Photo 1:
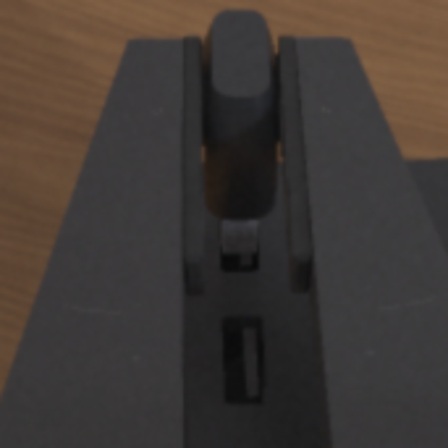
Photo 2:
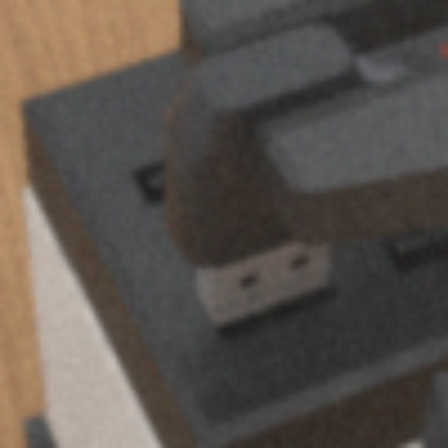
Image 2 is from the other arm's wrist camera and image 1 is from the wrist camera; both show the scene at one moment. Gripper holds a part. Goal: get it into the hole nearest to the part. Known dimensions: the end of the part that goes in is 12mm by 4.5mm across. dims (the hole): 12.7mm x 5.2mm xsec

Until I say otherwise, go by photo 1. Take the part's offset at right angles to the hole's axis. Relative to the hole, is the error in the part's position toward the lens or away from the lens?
Away from the lens
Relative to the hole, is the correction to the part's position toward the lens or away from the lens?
Toward the lens
